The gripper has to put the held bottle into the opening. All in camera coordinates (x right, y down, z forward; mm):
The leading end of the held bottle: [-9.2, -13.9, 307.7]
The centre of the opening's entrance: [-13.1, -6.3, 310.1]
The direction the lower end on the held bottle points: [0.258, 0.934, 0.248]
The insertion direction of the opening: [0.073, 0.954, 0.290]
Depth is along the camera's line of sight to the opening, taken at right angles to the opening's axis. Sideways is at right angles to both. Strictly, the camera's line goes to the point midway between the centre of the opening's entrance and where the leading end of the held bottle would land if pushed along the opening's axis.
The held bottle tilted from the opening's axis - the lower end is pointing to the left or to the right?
right
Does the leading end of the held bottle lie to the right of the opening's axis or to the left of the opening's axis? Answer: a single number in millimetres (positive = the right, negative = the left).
4
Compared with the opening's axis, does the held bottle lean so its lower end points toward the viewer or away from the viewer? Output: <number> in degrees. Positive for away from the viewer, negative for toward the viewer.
-3
